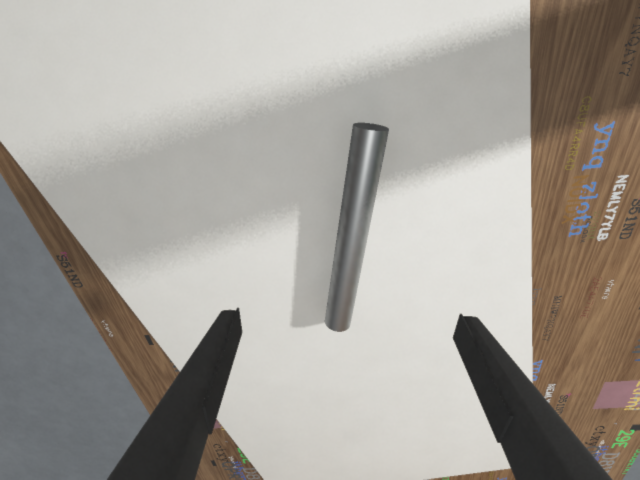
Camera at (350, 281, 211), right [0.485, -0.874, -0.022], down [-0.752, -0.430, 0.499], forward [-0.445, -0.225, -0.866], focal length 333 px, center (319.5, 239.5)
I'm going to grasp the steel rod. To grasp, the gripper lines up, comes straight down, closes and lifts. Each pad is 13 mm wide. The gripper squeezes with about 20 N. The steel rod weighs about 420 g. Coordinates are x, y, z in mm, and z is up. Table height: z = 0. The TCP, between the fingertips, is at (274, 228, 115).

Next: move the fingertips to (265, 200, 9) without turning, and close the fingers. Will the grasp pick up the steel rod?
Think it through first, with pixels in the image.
Open fingertips: (308, 235) and (428, 237)
Their height above the table: 9 mm
Way in: clear.
The fingers overlap it by 12 mm from their tips.
Width at the pads: 21 mm
Once gripped, the pads press on it head-on.
Weight: about 420 g
Center of mass: (351, 240), 3 mm horizontally from the middle of where it's gripped
The pads can hold that.
Answer: Yes

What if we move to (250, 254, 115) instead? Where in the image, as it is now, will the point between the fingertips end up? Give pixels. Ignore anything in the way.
(262, 337)

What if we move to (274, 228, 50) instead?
(342, 238)
